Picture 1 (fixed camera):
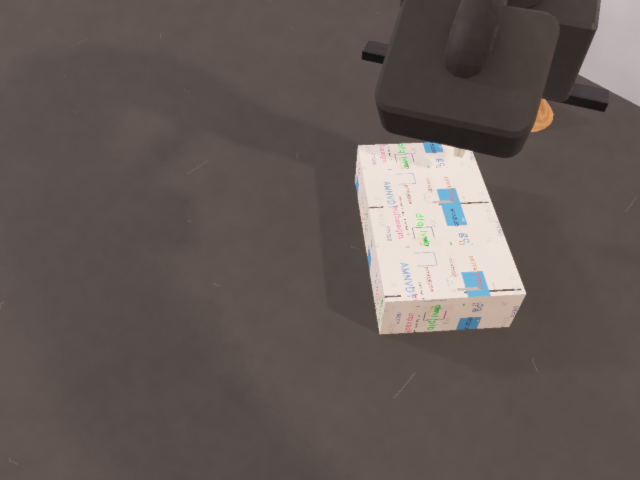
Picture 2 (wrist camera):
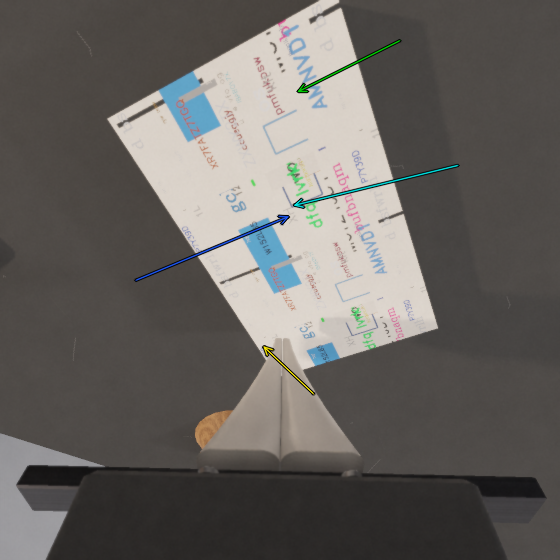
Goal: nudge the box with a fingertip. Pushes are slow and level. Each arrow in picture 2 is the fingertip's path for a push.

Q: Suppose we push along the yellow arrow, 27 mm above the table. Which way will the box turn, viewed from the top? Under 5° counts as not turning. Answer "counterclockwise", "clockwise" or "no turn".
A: clockwise

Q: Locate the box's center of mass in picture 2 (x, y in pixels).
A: (297, 221)
